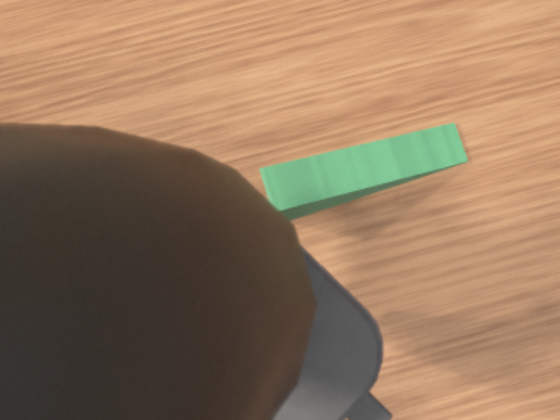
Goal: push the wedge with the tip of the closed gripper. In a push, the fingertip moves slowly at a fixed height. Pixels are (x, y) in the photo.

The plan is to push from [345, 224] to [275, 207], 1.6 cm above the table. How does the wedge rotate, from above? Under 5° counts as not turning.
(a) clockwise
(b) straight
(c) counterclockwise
a
